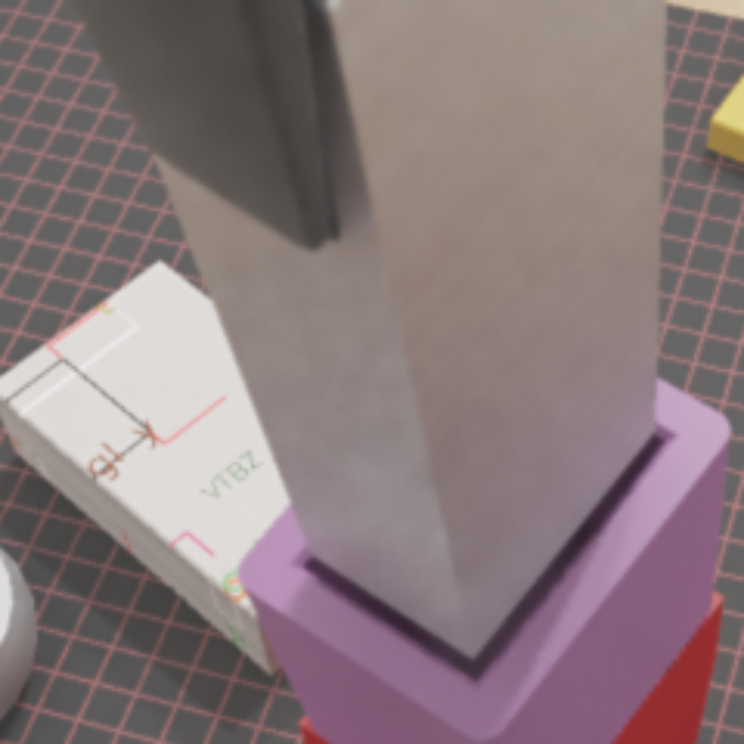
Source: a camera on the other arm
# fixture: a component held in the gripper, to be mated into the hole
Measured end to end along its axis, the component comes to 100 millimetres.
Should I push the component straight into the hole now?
Yes. It's lined up and straight, so push it straight in.
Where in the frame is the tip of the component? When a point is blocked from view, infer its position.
[484, 495]
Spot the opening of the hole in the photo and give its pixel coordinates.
[484, 499]
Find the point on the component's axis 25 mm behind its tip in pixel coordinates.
[465, 380]
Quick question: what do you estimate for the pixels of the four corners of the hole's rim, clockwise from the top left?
[492, 335], [667, 436], [476, 679], [299, 563]
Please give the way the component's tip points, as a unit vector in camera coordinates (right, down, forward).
[0.07, 0.36, 0.93]
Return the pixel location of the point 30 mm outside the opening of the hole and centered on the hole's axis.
[460, 360]
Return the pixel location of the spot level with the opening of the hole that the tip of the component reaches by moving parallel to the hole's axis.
[485, 501]
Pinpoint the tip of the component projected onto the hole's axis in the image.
[483, 493]
